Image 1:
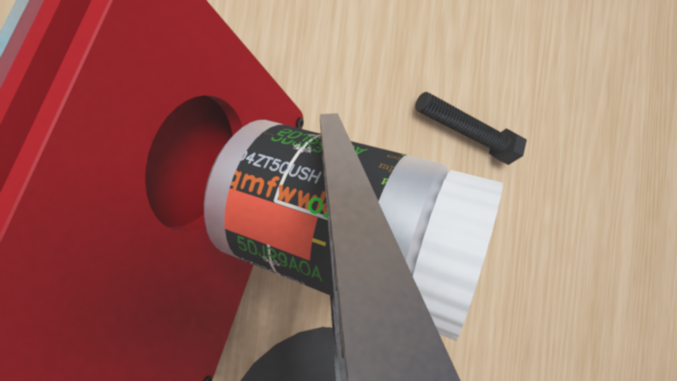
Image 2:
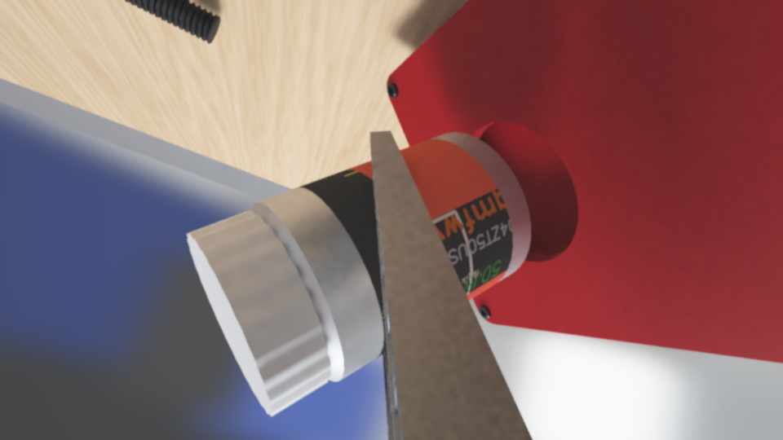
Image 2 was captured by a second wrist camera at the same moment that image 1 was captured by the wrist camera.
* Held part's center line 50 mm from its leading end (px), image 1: (408, 238)
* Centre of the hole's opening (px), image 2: (512, 194)
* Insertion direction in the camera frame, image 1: [-0.91, -0.25, 0.35]
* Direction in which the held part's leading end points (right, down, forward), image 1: [-0.90, -0.27, 0.34]
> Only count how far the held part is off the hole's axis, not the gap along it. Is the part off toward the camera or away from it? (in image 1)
away
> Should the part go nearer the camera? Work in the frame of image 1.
Yes
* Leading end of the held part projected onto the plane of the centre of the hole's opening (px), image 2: (513, 184)
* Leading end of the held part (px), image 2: (473, 204)
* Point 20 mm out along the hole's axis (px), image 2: (461, 220)
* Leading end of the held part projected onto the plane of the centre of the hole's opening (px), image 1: (206, 173)
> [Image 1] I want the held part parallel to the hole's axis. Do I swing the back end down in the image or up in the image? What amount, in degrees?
Up, 1°
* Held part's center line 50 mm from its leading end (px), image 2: (306, 285)
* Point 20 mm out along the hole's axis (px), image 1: (257, 181)
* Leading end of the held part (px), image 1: (247, 186)
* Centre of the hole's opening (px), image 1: (203, 165)
